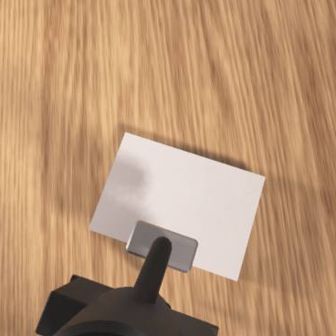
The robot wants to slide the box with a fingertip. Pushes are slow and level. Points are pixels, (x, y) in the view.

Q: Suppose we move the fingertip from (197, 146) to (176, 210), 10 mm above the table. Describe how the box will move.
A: It slides along with almost no turn.
